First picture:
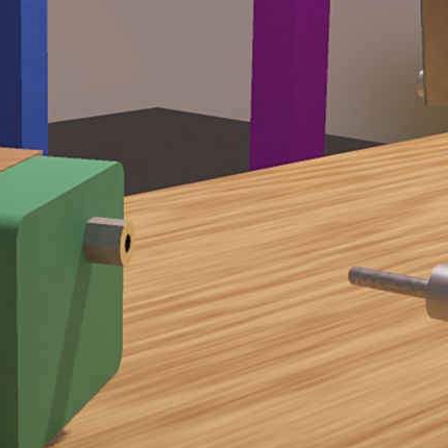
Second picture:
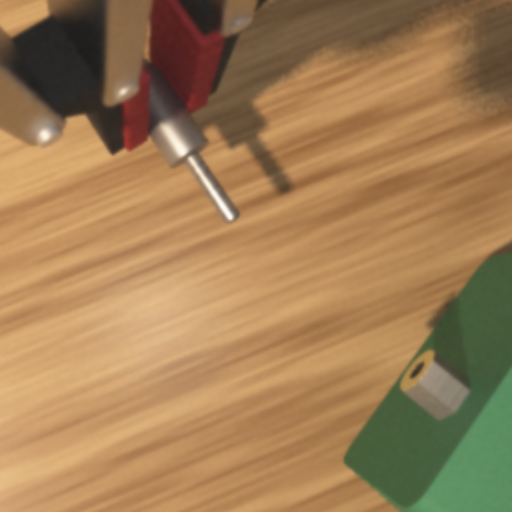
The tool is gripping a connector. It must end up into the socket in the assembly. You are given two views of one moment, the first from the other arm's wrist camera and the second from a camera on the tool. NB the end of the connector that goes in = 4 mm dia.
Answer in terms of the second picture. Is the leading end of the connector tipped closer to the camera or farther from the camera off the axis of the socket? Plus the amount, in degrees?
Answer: Closer, 3 degrees

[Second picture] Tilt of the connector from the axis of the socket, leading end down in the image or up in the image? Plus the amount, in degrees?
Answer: Down, 17 degrees

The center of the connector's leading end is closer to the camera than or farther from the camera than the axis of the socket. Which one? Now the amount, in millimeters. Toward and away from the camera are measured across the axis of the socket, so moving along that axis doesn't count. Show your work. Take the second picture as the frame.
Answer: The second picture: leading end at x=234, y=220, socket at x=417, y=370
The first picture: leading end at x=350, y=274, socket at x=127, y=243
Let g be the gap along the axis, d the offset away from the second picture's camera, and s the offset downward in the second picture
s ≈ -0.2 mm
In the second picture it looks 47.0 mm out along the axis: 0.96 g + 0.28 d = 47.0
In the first picture it looks 1.6 mm across the axis (down is positive): 0.99 d - 0.1 s = 1.6
Solving: g = 48.5 mm, d = 1.6 mm
Answer: Farther, 1.6 mm
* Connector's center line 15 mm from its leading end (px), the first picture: x=422, y=288
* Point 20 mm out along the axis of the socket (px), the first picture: x=215, y=252
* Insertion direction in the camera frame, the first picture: [-0.89, -0.07, 0.44]
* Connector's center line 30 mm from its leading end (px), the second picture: x=161, y=113
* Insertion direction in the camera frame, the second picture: [0.76, 0.61, -0.20]
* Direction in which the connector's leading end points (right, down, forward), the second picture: [0.53, 0.81, -0.24]
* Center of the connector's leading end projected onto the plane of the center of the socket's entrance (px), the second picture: x=416, y=367
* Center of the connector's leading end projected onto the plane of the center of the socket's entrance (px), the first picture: x=126, y=250
